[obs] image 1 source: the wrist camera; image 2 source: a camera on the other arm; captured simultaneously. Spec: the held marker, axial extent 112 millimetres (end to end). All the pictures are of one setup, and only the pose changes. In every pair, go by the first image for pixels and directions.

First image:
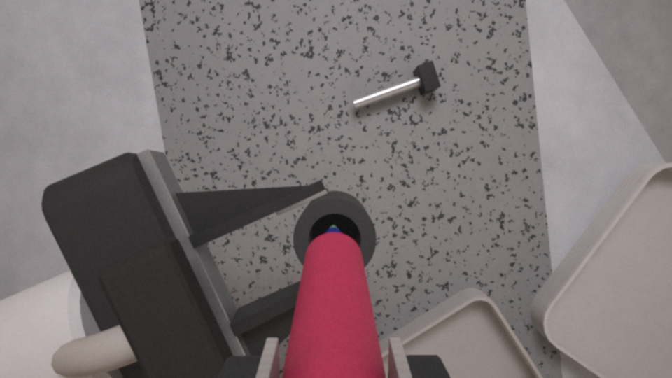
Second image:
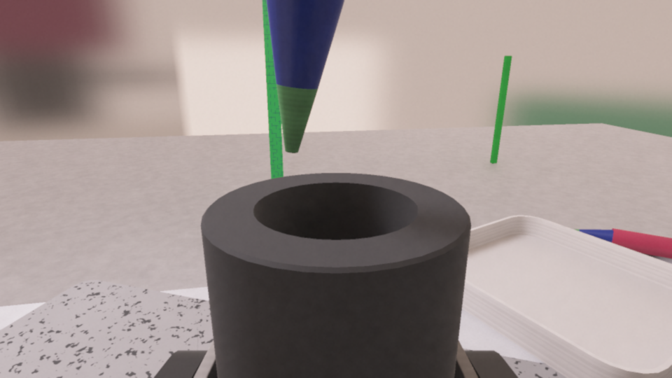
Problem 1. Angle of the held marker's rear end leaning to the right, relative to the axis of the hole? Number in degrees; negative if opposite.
+1
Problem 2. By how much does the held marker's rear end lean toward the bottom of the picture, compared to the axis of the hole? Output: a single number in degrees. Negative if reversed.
+7

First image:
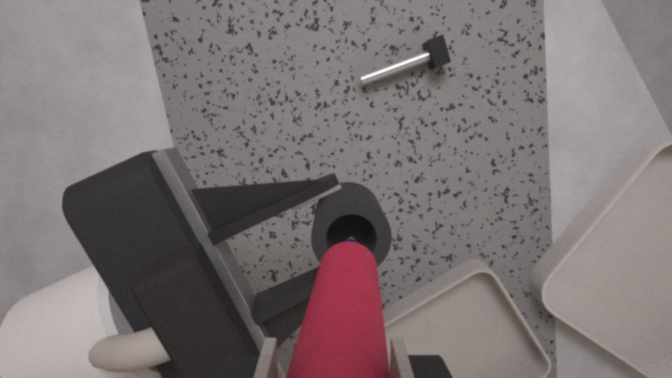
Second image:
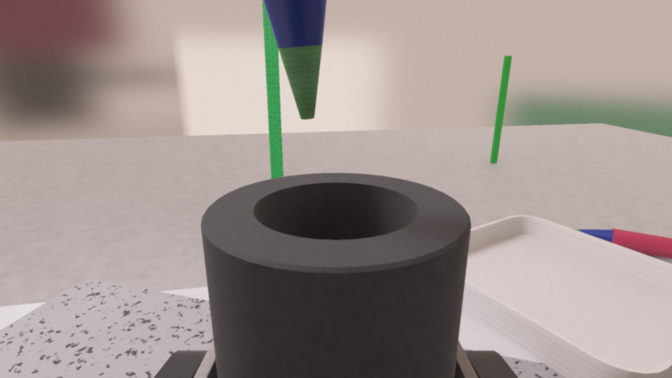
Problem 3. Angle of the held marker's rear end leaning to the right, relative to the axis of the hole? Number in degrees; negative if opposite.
-3
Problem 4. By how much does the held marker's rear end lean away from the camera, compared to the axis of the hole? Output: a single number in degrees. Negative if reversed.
-4

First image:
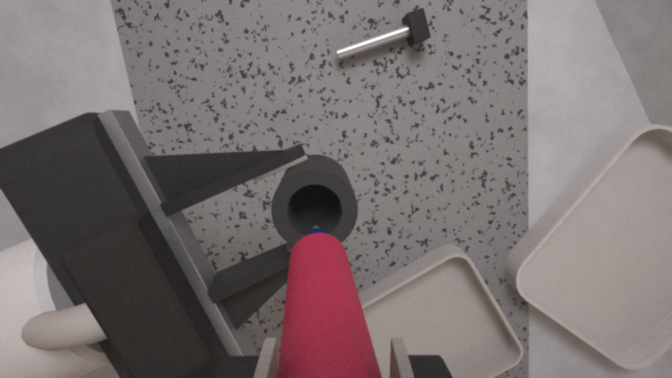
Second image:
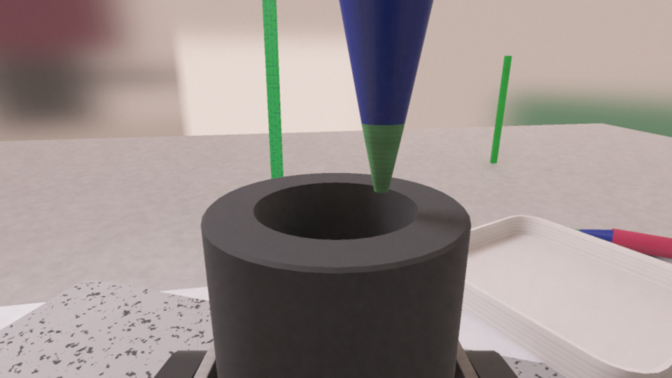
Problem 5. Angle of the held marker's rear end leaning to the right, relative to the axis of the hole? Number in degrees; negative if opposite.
+2
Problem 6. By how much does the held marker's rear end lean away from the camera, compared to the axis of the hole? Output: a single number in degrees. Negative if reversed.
-1

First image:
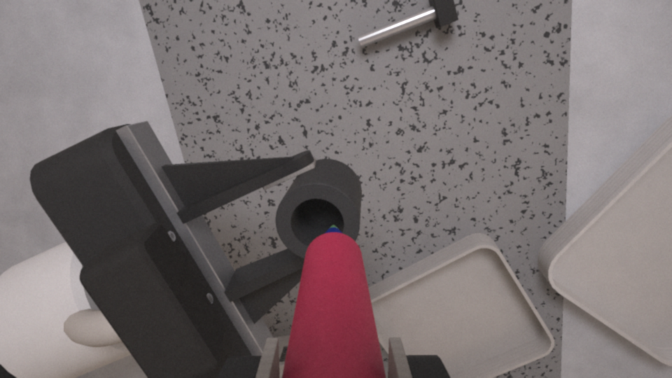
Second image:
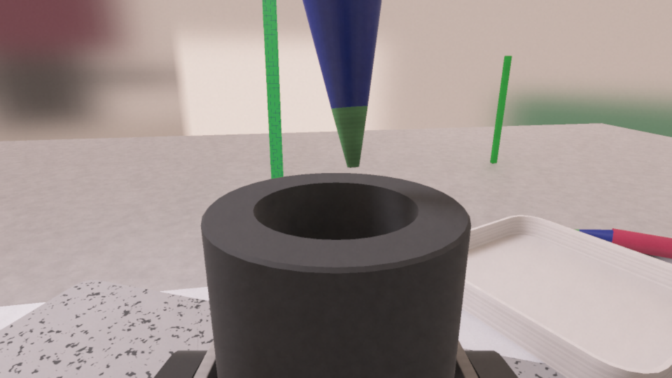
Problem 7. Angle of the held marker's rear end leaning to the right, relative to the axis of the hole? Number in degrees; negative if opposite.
+3
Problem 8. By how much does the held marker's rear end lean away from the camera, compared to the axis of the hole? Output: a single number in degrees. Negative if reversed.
-8
